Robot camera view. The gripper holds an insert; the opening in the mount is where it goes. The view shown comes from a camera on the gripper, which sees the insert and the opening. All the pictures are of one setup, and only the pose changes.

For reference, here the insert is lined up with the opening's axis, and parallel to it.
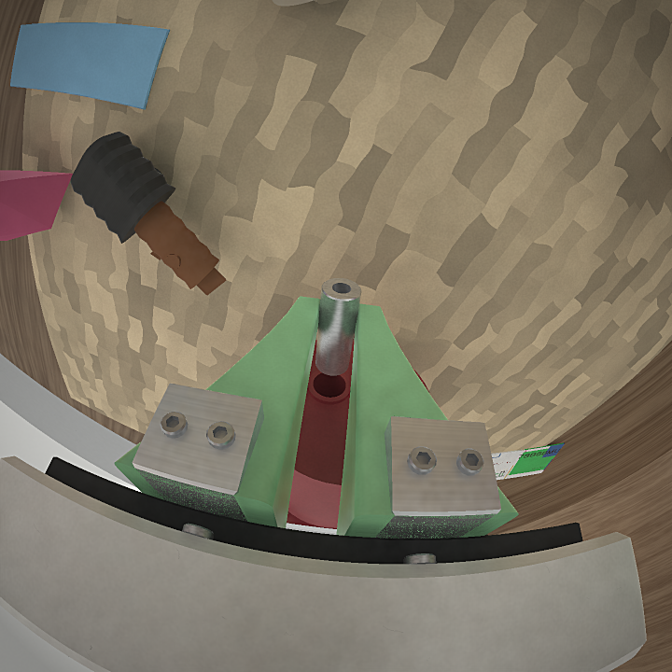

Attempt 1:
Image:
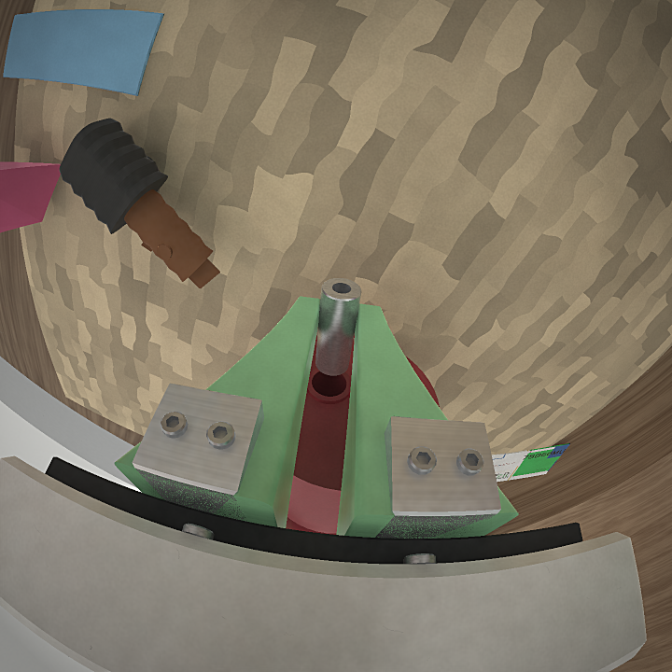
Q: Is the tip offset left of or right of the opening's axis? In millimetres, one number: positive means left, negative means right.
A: -0.2
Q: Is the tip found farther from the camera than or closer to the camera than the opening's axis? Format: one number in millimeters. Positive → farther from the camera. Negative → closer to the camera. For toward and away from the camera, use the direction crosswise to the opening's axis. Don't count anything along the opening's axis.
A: 4.1
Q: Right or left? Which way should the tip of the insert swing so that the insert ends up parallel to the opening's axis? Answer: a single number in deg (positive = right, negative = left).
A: 0

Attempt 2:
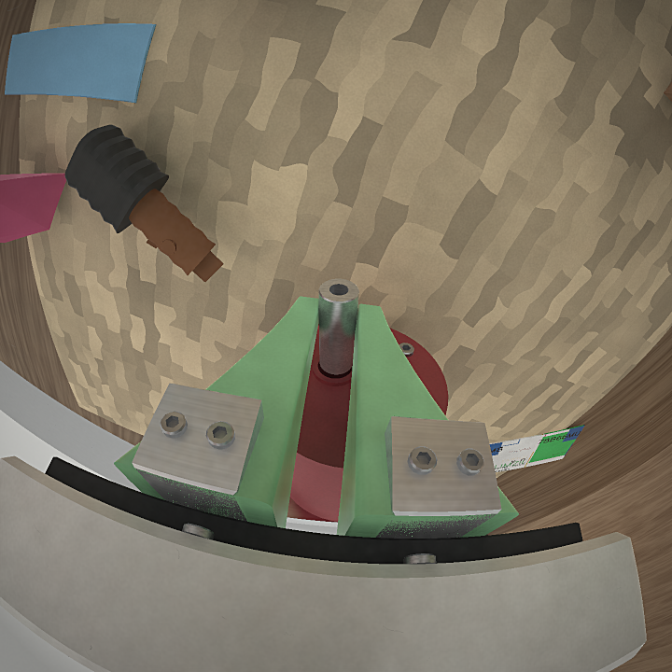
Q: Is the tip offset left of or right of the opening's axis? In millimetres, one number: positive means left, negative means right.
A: -0.2
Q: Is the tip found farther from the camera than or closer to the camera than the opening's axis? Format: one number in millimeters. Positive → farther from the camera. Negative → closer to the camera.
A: -0.2
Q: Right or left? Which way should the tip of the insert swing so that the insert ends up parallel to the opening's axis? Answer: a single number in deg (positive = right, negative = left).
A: 0

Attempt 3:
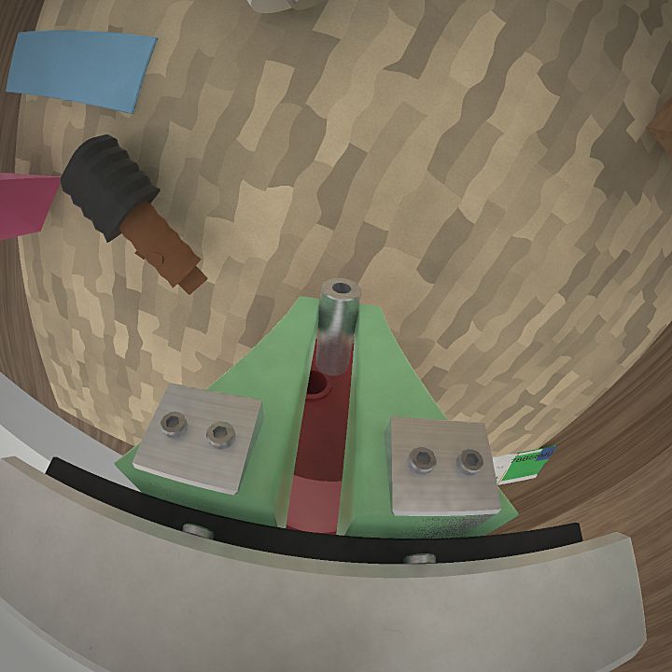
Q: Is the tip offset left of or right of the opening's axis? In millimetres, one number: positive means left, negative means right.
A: -7.0
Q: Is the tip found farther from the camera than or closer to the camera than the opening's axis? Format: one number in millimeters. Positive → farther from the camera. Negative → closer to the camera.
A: -0.1
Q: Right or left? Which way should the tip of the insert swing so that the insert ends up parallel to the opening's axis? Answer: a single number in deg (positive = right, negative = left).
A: 0

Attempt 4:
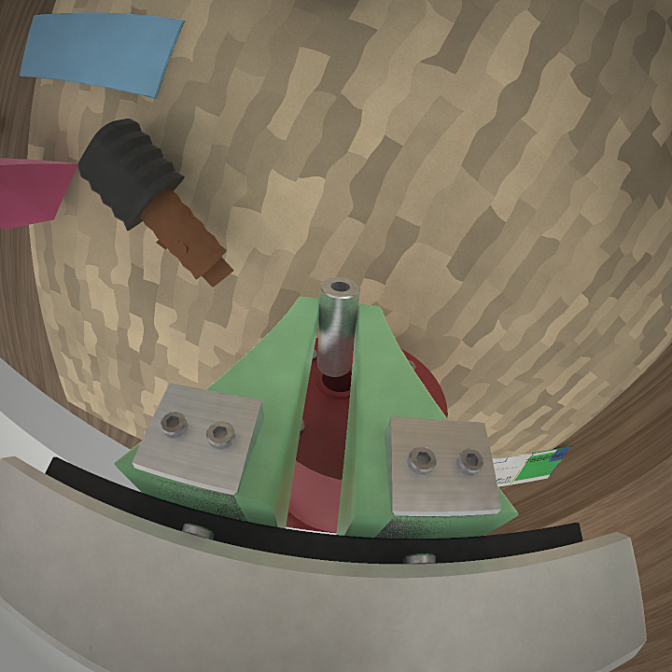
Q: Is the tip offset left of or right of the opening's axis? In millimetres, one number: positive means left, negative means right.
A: 2.5
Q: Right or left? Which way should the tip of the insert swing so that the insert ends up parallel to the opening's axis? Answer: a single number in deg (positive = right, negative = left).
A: -2

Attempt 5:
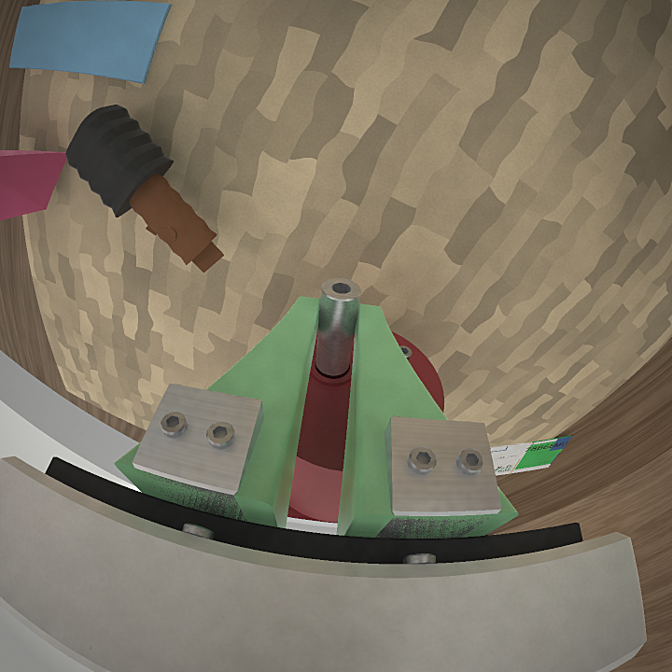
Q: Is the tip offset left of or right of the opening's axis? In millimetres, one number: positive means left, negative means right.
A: 0.1
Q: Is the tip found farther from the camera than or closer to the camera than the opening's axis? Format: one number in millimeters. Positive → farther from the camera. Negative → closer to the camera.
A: 0.0
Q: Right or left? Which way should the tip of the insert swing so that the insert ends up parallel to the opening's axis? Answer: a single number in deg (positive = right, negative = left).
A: 0

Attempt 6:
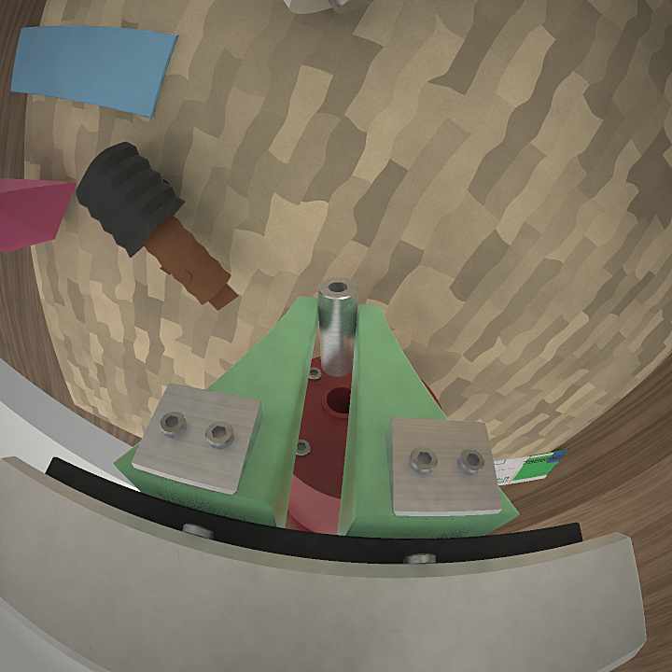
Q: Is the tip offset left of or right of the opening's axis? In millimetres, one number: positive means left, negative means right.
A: 3.8
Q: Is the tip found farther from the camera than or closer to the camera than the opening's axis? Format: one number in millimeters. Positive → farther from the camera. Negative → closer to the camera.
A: 3.1
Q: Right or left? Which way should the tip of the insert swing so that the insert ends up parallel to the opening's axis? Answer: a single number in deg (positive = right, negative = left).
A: -6

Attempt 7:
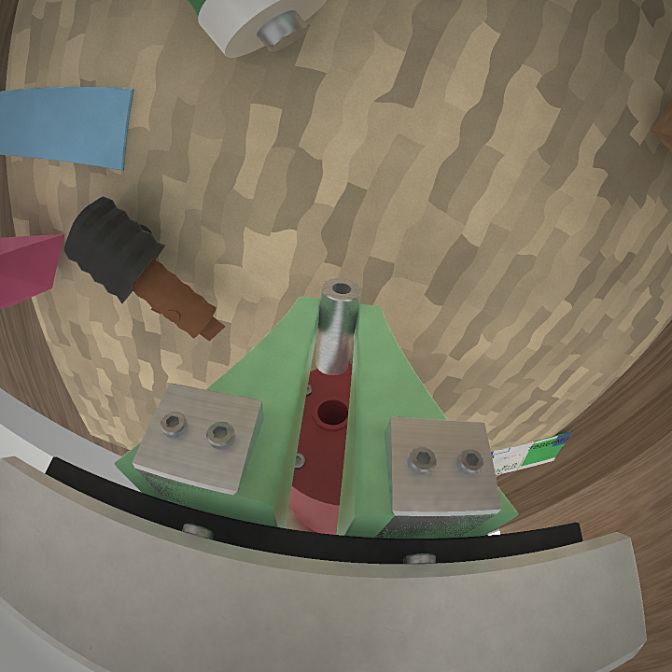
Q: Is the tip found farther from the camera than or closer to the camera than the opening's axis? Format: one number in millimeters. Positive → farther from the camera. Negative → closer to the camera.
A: 3.1
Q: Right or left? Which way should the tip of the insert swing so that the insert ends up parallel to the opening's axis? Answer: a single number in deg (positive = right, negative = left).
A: 6
